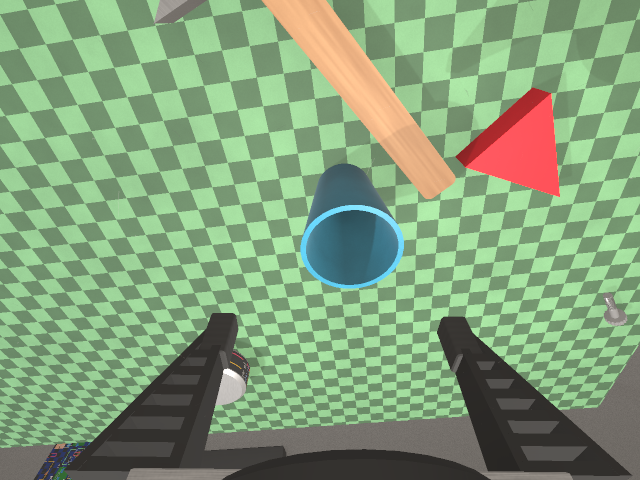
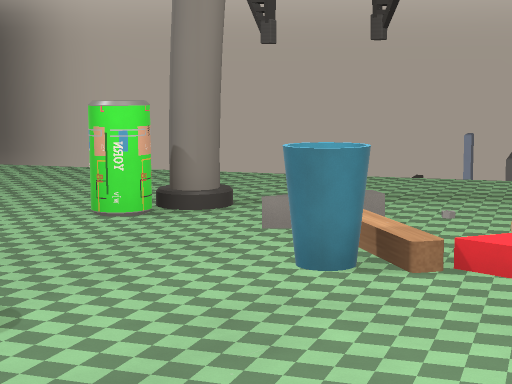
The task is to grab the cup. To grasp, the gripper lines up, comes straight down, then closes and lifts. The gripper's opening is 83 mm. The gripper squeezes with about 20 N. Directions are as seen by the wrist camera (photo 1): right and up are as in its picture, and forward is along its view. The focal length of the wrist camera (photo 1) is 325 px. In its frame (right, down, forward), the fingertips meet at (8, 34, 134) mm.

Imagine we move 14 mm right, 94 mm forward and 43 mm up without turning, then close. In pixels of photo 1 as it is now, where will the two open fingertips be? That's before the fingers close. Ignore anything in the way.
(291, 226) and (409, 228)

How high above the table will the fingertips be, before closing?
68 mm

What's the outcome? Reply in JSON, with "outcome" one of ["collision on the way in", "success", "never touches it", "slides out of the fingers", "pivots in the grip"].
{"outcome": "success"}

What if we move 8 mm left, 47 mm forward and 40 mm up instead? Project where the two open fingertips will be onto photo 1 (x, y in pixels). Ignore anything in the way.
(245, 228) and (394, 231)

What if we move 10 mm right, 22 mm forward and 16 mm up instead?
(270, 276) and (443, 279)

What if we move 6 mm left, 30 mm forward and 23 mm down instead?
(241, 351) and (405, 354)
